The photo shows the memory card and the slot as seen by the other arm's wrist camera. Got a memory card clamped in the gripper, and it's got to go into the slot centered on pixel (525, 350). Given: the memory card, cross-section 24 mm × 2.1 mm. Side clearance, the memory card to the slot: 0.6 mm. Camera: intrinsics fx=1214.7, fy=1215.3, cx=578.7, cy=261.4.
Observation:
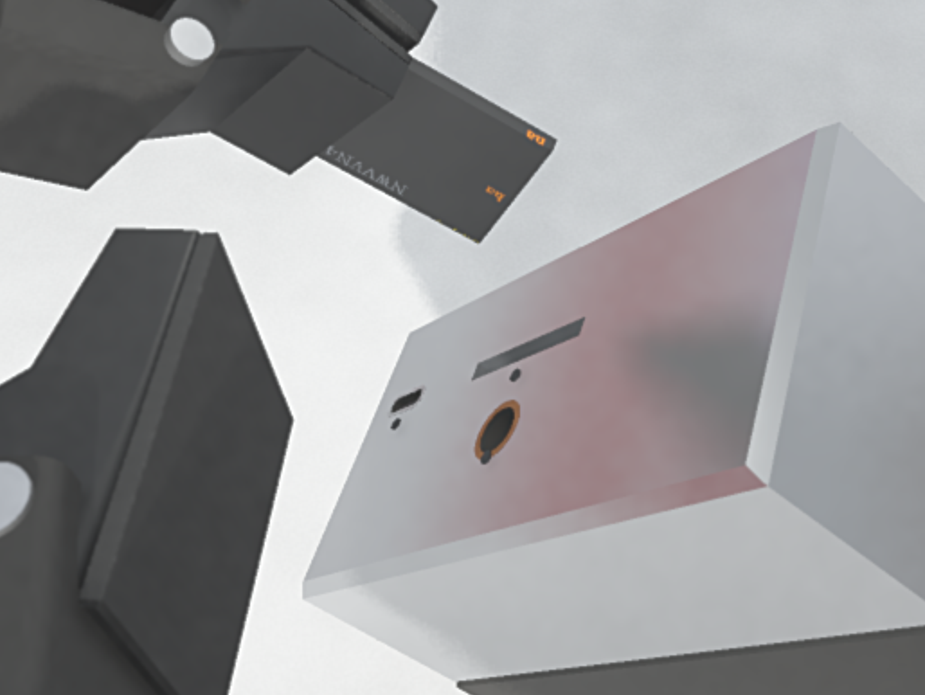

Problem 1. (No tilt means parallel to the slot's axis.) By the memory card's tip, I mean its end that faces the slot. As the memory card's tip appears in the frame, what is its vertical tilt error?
Tip tilted up

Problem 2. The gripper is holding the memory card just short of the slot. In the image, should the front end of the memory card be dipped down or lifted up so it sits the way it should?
down

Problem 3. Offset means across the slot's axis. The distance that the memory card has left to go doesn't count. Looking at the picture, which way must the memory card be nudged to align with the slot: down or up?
Down

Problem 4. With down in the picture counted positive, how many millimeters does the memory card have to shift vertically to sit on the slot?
16 mm

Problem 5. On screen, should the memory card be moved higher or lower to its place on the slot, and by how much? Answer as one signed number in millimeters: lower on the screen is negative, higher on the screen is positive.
-16 mm

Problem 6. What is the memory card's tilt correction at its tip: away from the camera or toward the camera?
The tip needs 12° away from the camera.

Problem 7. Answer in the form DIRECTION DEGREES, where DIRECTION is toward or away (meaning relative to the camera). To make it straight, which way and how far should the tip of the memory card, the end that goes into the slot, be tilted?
away 12

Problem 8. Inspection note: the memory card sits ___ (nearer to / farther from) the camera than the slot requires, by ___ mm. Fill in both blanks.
Nearer to, 5 mm

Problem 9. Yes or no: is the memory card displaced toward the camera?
Yes
